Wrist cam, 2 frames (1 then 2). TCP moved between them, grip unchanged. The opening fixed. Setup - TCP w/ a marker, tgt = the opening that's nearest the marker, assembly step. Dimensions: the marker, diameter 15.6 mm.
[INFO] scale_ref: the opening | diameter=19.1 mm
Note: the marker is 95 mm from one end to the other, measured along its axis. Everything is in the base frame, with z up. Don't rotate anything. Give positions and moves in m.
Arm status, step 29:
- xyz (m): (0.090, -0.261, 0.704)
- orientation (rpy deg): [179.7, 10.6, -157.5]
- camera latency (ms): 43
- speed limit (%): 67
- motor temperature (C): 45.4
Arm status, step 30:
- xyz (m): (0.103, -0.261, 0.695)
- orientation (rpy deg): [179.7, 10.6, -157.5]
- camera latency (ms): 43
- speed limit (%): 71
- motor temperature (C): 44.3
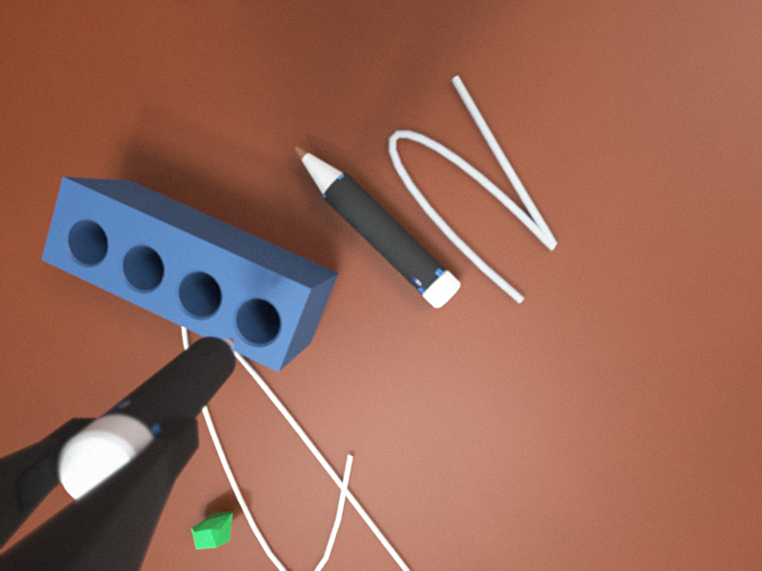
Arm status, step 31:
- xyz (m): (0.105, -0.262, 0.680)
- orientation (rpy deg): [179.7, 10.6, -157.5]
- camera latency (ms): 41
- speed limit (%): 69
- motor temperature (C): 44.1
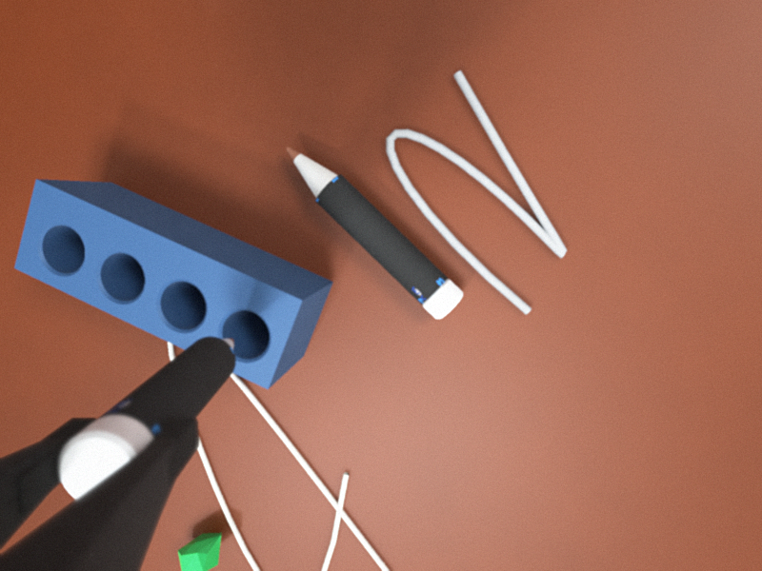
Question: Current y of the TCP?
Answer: -0.262 m
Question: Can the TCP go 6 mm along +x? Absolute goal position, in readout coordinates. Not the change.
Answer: (0.111, -0.262, 0.680)
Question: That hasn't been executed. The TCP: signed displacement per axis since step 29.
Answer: (0.015, -0.001, -0.024)
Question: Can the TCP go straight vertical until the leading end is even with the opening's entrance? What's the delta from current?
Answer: (0.000, 0.000, -0.006)
